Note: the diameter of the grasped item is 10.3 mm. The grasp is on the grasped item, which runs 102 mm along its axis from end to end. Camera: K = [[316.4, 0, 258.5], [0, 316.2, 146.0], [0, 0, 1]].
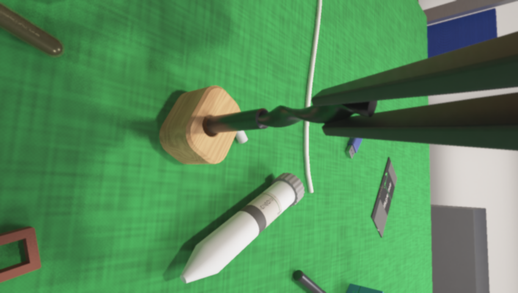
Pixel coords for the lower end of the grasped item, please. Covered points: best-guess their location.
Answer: (213, 124)
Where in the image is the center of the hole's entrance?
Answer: (211, 125)
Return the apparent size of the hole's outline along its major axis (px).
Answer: 22 px
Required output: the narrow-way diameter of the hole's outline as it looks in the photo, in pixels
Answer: 17 px
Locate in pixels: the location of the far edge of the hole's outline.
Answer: (219, 124)
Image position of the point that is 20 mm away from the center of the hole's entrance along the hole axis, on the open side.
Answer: (235, 122)
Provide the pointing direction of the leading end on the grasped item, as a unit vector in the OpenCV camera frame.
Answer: [-0.65, 0.02, 0.76]
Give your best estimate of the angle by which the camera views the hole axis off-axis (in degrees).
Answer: 42°
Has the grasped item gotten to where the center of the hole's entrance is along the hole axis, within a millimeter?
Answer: yes
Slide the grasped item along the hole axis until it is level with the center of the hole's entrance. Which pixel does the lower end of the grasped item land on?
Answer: (212, 124)
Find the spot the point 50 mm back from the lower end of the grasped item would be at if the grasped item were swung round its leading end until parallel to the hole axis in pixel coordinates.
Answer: (281, 115)
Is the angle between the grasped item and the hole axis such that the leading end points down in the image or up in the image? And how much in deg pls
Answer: 0°
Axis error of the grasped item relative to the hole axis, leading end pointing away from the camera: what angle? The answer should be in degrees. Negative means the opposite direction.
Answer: 9
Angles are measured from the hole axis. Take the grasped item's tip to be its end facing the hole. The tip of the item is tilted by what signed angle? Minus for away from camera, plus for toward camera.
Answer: -9°
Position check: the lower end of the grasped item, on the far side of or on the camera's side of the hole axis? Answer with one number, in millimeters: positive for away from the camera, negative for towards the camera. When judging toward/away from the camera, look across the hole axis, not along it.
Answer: 0.6
